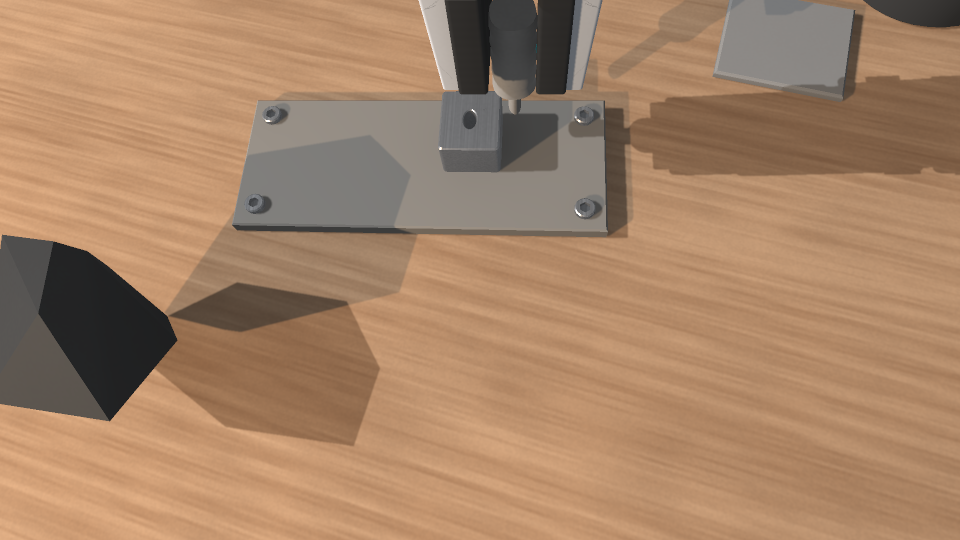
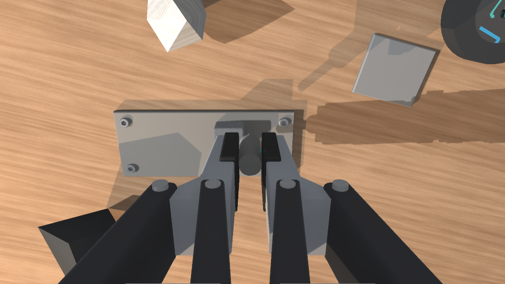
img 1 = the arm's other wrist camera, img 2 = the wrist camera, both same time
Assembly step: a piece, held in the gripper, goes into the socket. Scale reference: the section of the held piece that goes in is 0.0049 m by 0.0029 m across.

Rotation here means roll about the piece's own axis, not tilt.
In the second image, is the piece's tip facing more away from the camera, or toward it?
away
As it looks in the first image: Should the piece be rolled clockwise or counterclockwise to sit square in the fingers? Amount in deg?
clockwise, 7.6°
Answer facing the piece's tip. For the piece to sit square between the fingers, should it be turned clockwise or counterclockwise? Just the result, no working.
counterclockwise
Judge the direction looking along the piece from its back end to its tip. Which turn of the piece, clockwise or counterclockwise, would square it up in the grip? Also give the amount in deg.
clockwise, 7.6°
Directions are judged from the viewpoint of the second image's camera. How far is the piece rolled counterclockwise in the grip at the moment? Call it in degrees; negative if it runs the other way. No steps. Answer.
7.6
